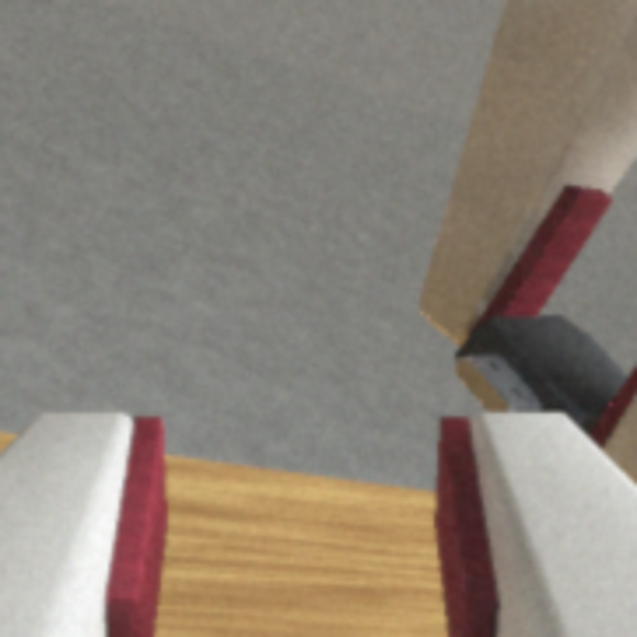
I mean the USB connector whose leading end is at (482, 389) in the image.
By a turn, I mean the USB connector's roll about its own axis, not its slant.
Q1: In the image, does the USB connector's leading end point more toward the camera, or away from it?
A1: toward
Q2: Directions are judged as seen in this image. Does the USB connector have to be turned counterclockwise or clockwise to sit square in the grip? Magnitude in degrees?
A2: 10° counterclockwise
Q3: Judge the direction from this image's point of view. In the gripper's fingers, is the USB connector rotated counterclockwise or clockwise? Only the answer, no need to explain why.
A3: clockwise
